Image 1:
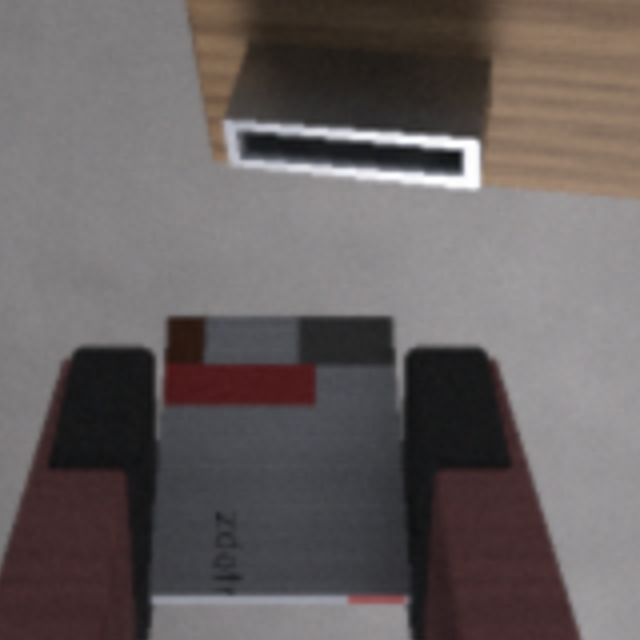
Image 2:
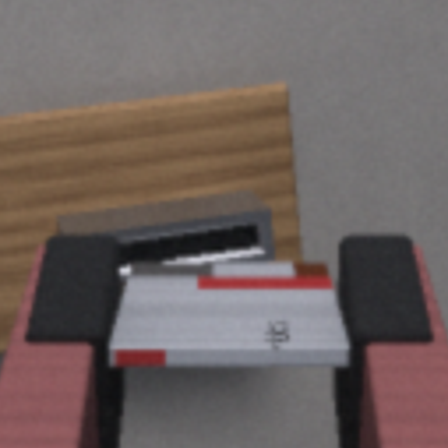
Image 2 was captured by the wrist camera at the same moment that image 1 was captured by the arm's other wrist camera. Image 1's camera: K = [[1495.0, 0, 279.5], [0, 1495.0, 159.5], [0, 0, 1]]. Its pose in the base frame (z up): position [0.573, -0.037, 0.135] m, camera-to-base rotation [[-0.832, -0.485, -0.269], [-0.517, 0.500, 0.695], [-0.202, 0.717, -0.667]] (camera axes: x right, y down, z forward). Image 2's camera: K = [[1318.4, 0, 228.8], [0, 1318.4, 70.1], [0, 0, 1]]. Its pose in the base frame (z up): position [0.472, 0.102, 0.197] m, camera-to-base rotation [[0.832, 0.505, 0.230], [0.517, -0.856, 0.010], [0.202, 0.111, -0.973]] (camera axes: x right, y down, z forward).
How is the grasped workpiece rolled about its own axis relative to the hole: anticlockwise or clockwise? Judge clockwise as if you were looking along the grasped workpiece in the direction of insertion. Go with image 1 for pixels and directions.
Clockwise

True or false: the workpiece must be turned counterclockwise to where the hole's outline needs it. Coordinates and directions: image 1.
True

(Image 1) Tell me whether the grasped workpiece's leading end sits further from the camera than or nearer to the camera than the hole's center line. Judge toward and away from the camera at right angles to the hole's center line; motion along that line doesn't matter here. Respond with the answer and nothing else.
Further

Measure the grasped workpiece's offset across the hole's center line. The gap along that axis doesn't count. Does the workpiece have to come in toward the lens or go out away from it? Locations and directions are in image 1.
in

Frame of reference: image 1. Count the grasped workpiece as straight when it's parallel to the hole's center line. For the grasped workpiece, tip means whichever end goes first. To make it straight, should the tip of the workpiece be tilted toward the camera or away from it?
The tip should be tilted 2° toward the camera.

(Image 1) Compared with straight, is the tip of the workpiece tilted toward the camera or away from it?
The tip is tilted 2° away from the camera.

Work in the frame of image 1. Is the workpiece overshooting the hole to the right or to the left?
left

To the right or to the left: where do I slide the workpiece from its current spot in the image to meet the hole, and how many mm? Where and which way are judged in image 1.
To the right, 3.1 mm

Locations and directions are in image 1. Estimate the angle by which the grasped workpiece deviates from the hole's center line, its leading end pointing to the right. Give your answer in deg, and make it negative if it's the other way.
-12

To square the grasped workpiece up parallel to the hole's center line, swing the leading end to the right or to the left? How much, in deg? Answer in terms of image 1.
12° right

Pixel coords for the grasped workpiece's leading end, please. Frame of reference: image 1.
(280, 321)

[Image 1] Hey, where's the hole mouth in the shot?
(350, 153)

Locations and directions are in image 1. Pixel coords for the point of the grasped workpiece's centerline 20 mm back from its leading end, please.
(280, 485)

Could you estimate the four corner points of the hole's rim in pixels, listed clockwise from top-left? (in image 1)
(241, 133), (461, 152), (461, 174), (244, 155)

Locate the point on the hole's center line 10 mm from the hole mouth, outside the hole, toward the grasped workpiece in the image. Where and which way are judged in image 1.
(335, 218)

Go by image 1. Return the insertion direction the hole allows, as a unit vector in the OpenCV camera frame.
[0.20, -0.72, 0.67]

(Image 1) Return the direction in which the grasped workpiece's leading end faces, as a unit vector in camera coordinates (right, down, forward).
[0.00, -0.73, 0.69]

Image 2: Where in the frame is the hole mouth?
(171, 249)

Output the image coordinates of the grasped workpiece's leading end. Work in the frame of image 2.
(229, 270)

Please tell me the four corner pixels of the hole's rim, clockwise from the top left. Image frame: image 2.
(79, 249), (258, 224), (260, 249), (82, 274)

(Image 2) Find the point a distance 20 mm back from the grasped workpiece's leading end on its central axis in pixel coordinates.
(229, 320)

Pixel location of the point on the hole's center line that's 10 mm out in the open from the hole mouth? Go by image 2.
(183, 267)

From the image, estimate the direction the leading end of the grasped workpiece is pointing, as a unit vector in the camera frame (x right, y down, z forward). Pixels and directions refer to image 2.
[0.00, -0.12, 0.99]

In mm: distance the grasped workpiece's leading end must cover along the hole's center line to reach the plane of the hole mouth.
23.1 mm

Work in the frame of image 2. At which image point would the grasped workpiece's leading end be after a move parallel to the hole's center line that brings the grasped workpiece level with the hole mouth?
(196, 228)

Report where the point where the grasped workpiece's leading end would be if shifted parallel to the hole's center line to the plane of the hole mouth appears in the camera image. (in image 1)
(319, 166)
